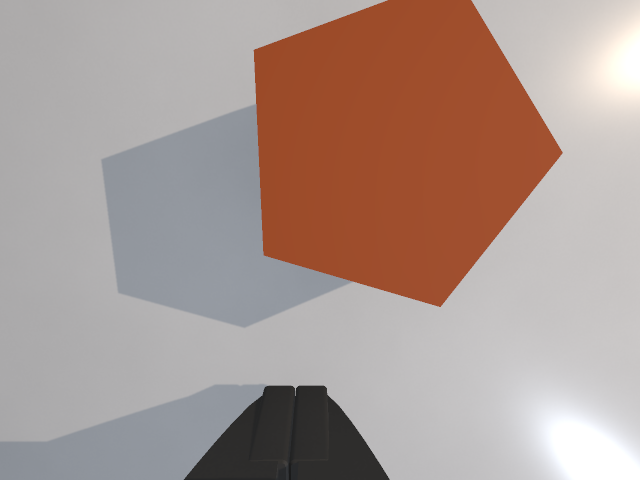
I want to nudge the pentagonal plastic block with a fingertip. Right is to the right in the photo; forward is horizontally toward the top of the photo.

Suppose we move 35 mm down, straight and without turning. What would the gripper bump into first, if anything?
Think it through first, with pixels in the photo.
Path of the gripper's tip: (295, 405) to (300, 350)
Height above the table: 16 mm to -19 mm
After 16 mm, a finger hits the table at (273, 359).
Answer: The table
